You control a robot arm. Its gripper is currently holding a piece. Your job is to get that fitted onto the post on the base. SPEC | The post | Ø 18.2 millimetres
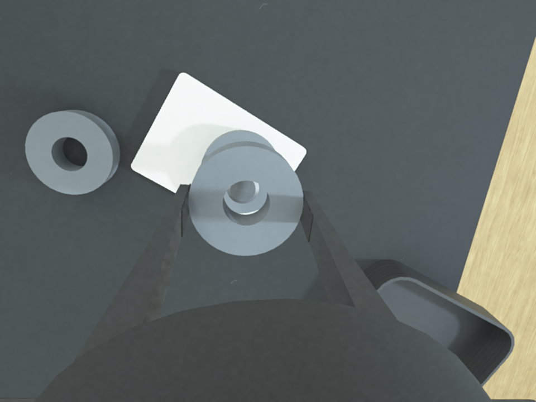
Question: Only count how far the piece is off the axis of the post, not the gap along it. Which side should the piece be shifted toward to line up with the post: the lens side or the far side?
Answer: the far side
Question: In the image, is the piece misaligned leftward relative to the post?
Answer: No
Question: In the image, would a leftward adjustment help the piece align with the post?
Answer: Yes
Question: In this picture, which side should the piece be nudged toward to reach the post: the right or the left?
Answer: It should be nudged toward the left.
